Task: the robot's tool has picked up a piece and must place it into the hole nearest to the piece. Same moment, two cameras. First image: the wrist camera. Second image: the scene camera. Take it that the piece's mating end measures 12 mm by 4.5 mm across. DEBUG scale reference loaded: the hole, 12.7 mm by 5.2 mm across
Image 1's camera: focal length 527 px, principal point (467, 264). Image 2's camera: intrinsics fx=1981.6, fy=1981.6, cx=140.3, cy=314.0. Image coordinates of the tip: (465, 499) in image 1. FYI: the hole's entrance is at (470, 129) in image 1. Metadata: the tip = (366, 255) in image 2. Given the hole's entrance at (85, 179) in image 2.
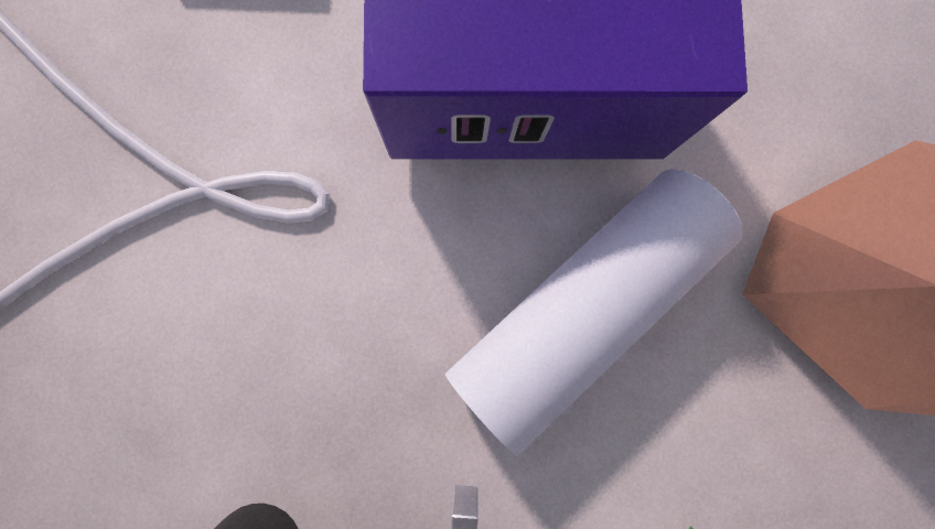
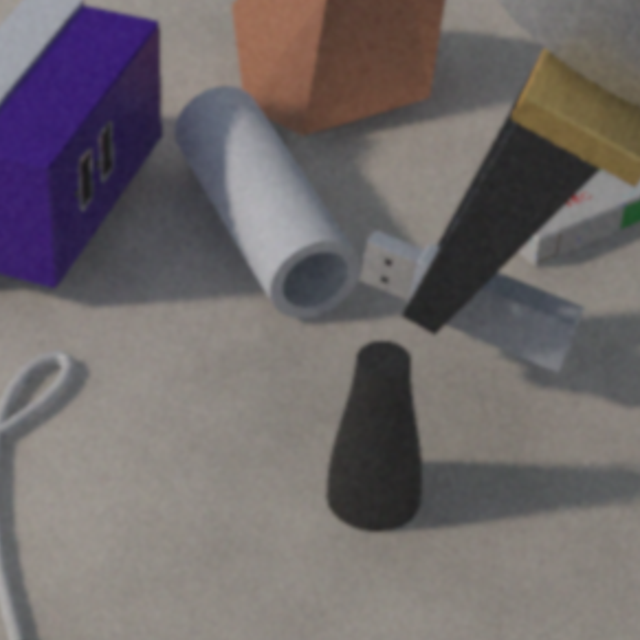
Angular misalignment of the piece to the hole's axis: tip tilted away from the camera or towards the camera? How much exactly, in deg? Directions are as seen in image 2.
Towards, 1°
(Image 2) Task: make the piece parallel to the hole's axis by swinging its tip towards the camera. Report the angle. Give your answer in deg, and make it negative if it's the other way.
-1
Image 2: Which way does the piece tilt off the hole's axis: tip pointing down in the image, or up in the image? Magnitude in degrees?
Up, 9°
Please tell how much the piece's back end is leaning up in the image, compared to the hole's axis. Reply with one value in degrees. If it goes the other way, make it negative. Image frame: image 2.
-9
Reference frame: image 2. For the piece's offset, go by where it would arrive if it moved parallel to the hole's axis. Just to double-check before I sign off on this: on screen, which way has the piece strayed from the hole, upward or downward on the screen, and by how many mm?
Downward, 1.4 mm
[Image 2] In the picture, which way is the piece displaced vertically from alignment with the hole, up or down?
Down
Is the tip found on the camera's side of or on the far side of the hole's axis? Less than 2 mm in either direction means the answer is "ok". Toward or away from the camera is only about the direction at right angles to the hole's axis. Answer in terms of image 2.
ok
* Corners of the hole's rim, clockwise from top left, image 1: (456, 116), (485, 116), (482, 141), (456, 141)
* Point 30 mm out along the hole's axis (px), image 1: (471, 286)
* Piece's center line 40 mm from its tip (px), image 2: (537, 326)
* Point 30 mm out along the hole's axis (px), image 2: (207, 209)
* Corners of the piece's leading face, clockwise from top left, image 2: (375, 229), (366, 268), (358, 280), (366, 241)
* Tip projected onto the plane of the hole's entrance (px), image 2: (83, 185)
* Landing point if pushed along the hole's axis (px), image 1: (462, 131)
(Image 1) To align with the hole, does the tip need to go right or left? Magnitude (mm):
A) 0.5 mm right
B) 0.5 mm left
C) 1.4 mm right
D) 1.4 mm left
C
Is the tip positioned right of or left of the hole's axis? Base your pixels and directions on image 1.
Left
